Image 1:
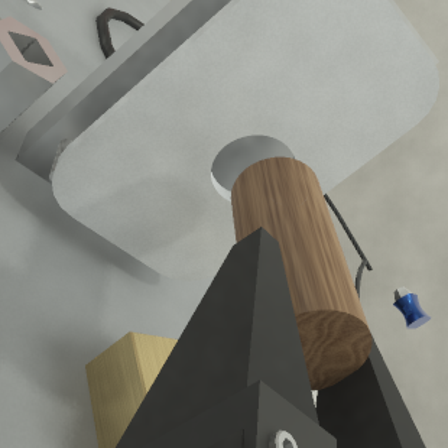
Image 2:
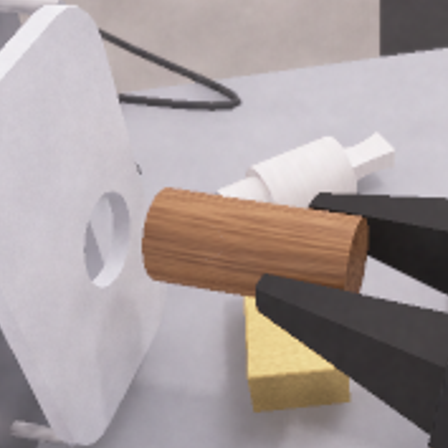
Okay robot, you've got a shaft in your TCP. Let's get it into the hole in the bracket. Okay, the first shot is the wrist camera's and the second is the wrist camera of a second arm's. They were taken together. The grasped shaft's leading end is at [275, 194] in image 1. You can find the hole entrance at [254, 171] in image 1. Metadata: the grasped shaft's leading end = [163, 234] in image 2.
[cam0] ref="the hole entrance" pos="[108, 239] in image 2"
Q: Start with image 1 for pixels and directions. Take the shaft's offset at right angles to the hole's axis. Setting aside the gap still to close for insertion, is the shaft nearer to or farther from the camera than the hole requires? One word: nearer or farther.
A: nearer
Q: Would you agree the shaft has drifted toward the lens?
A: Yes
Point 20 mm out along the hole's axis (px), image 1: [261, 208]
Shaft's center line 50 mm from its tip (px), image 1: [305, 321]
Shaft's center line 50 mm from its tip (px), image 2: [326, 261]
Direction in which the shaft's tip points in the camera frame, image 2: [-0.97, -0.17, 0.15]
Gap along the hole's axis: 19.2 mm
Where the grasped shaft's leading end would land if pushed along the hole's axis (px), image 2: [102, 224]
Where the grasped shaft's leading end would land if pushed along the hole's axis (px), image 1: [267, 159]
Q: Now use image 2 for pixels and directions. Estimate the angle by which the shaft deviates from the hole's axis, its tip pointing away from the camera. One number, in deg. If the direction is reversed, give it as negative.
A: 0
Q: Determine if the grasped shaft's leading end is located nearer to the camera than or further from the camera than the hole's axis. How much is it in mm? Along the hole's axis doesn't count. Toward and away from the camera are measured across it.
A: Nearer, 4.9 mm
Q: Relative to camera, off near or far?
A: Near
